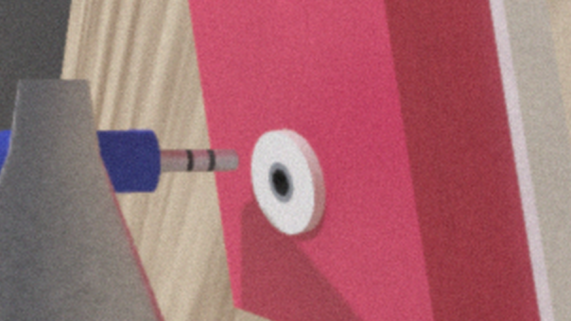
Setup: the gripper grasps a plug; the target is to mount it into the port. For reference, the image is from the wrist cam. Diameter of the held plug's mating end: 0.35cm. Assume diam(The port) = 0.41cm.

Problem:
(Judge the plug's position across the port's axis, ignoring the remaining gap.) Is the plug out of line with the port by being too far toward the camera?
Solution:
No
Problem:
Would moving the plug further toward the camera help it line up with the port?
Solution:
Yes
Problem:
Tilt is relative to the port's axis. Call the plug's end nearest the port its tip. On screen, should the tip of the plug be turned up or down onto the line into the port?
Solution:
up
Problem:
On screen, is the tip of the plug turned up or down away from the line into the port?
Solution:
down
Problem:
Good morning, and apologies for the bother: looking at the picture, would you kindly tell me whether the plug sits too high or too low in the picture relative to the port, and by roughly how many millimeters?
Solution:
Too high, by 5 mm
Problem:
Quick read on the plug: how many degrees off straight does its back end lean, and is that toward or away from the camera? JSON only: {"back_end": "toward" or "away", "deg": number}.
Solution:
{"back_end": "away", "deg": 5.9}
